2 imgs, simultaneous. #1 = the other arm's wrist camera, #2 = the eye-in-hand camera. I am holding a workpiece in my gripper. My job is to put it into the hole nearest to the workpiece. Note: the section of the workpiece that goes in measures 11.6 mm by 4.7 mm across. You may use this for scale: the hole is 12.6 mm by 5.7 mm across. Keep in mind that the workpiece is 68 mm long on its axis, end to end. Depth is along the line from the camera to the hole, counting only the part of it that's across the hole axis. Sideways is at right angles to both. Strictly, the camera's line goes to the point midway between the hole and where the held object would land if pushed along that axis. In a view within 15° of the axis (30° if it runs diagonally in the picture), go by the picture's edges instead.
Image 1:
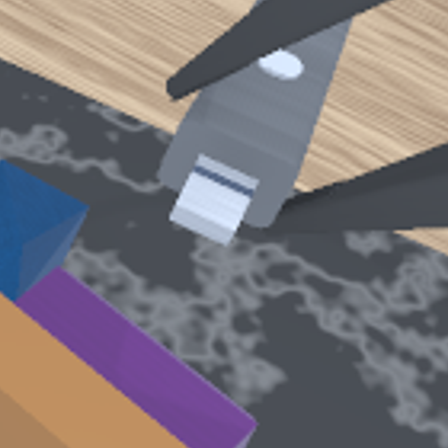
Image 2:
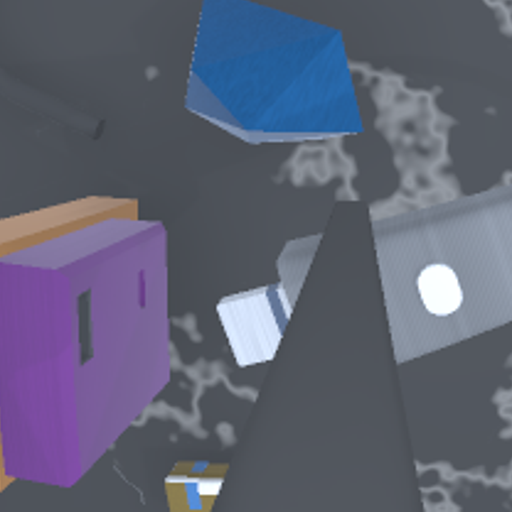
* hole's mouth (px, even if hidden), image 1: [111, 331]
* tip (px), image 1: [201, 225]
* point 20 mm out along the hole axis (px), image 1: [182, 267]
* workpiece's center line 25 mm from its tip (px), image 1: [245, 134]
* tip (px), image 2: [229, 332]
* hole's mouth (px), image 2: [85, 327]
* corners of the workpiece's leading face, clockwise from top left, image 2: [221, 299], [243, 356], [238, 365], [216, 307]
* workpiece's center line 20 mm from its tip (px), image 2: [342, 302]
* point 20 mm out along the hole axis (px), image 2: [192, 338]
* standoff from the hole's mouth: 27.4 mm
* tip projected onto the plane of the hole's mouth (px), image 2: [78, 318]
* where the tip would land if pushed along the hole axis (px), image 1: [103, 311]
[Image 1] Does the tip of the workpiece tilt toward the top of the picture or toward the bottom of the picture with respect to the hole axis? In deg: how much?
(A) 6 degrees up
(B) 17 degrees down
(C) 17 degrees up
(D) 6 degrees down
B
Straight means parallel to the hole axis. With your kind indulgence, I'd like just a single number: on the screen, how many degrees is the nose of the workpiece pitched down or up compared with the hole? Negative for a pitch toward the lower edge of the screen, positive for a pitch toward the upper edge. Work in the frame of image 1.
-17°
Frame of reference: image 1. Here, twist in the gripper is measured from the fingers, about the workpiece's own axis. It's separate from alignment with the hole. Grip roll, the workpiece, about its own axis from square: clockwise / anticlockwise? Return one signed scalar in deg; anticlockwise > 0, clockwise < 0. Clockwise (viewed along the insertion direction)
-30
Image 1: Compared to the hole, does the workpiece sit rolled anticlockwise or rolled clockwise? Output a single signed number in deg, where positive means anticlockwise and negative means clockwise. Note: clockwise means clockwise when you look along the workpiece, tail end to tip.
4
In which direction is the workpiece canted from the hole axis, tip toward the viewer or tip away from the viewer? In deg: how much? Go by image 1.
6 degrees toward
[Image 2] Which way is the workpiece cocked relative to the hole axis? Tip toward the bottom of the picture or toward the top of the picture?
down
